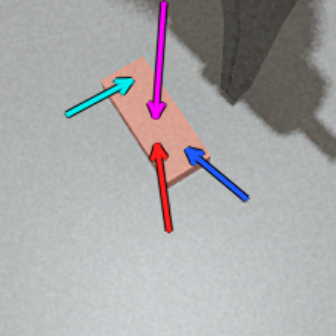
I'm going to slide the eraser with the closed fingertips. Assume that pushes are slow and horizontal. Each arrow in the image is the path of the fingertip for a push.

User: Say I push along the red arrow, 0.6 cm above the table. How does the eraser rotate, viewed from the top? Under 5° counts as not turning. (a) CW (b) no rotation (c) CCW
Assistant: b
